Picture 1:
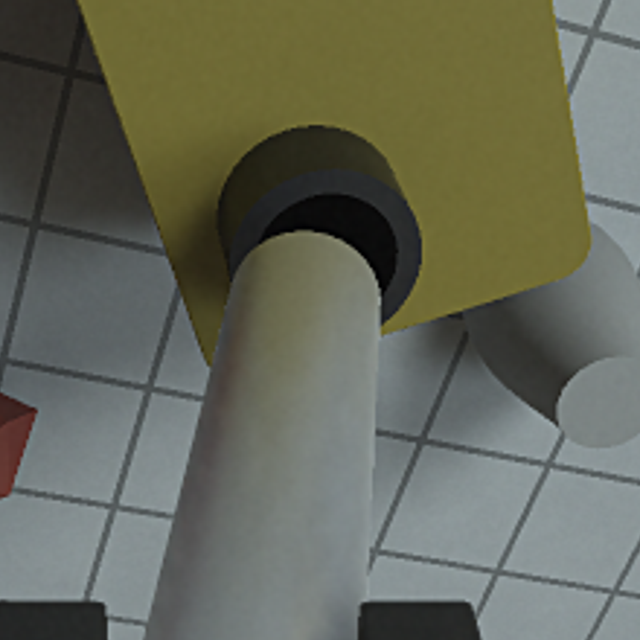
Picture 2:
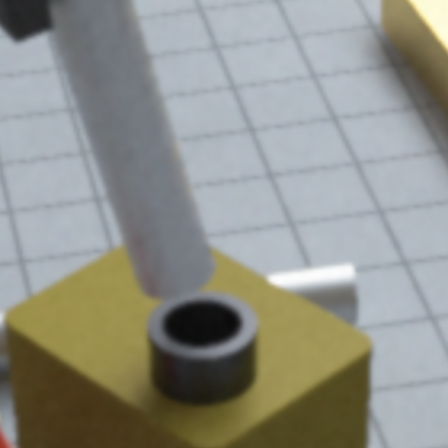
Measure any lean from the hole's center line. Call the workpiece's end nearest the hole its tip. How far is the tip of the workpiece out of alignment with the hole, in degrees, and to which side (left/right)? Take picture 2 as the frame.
12.8 degrees, right

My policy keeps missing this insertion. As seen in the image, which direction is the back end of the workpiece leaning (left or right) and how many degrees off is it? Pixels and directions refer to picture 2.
Left, 12.8 degrees

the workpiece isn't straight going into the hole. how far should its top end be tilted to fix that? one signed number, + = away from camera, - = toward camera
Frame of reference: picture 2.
+1.9°

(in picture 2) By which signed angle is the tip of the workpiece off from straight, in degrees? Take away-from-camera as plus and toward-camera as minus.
+1.9°

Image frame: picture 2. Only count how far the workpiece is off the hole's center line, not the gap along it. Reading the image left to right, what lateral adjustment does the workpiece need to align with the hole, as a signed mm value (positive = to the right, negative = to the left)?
+5.1 mm

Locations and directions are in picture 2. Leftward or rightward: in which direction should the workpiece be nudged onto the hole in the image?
Rightward
